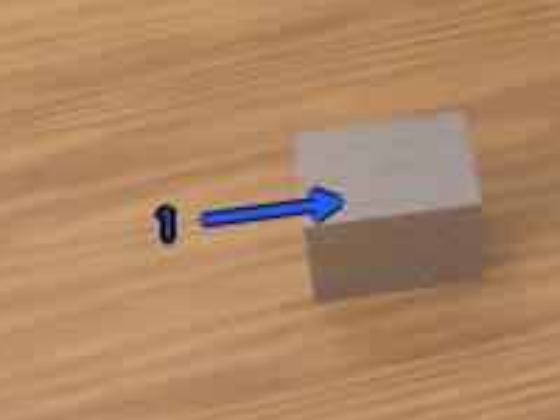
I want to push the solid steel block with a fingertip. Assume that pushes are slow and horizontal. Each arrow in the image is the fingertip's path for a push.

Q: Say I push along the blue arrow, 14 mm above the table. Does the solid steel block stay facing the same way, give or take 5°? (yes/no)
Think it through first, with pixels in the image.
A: The push goes from [204, 219] to [337, 202].
In the image, it goes mostly right.
The center of mass is at [389, 206]. Projected to the push's height, it's at [388, 195].
The push's line passes through the center of mass.
Pushing right, through the center of mass, slides it with almost no turn.
Answer: yes
